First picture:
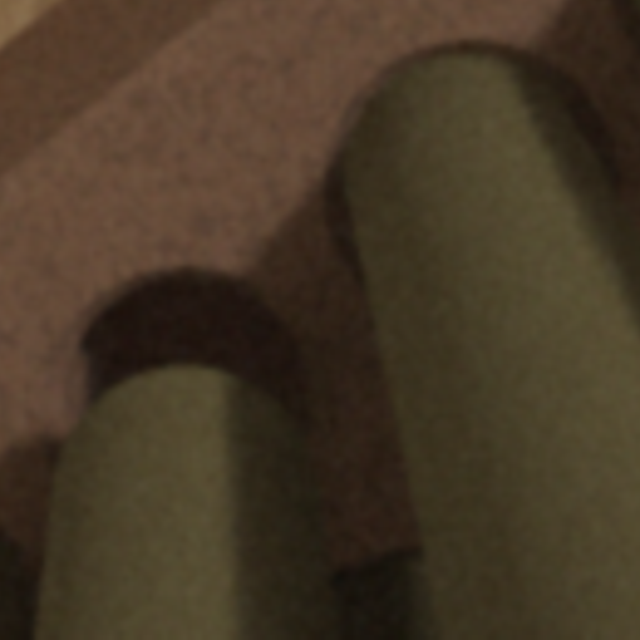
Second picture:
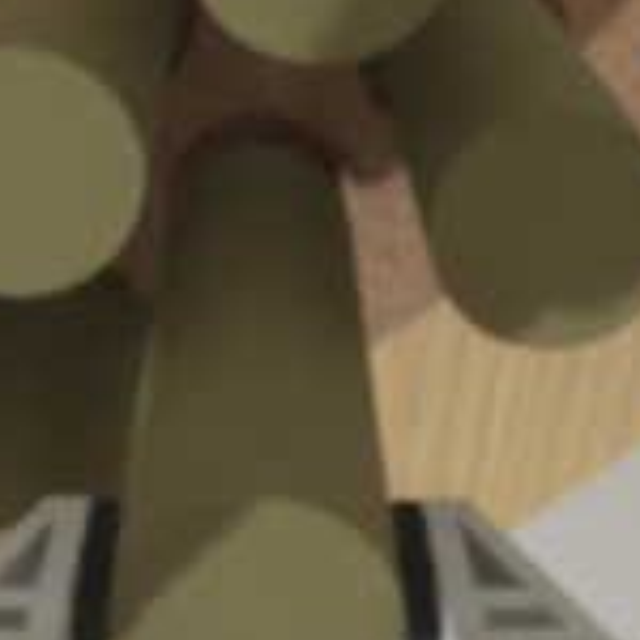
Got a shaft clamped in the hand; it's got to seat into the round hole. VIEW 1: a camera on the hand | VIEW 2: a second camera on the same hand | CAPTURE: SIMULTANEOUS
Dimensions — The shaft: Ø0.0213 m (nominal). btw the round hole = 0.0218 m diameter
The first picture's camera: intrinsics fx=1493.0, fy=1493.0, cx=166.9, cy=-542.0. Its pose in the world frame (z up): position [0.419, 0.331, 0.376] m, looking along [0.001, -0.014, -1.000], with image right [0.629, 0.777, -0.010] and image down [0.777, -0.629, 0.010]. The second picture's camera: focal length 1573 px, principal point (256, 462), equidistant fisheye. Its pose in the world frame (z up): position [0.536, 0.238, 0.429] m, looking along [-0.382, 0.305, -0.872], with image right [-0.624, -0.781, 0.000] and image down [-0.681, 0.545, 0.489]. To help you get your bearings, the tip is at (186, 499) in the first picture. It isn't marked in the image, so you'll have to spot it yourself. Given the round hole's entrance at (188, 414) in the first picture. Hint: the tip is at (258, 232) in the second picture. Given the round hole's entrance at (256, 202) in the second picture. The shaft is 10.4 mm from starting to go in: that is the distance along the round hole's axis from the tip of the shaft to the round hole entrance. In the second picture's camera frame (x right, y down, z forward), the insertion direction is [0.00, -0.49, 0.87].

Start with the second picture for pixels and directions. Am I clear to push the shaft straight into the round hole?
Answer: Yes. It's lined up and straight, so push it straight in.
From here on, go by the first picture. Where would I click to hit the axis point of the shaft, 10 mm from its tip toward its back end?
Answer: (187, 596)
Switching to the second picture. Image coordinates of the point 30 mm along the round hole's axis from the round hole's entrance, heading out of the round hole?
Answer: (256, 299)
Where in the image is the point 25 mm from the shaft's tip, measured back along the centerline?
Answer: (257, 320)
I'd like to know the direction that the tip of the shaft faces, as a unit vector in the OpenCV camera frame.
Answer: [0.00, -0.49, 0.87]
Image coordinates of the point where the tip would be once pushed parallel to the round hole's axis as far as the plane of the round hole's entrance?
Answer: (258, 202)
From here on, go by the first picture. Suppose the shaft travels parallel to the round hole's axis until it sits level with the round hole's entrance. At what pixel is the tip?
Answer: (186, 414)
